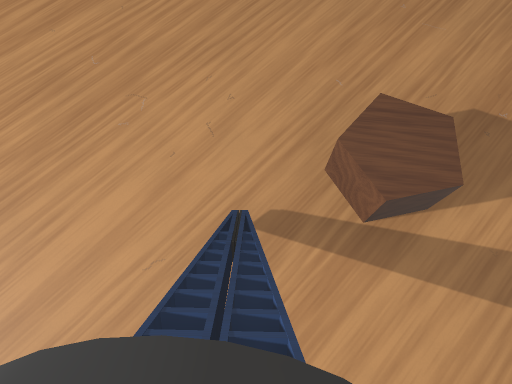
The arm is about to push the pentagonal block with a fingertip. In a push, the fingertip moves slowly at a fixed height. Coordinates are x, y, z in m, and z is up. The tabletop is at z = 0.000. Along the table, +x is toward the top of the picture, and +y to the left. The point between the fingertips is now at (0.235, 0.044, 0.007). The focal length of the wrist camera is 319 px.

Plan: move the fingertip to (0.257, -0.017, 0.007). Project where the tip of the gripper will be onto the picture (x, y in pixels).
(355, 178)

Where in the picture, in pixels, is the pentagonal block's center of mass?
(390, 161)

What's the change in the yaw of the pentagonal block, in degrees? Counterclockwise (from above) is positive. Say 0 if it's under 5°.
0
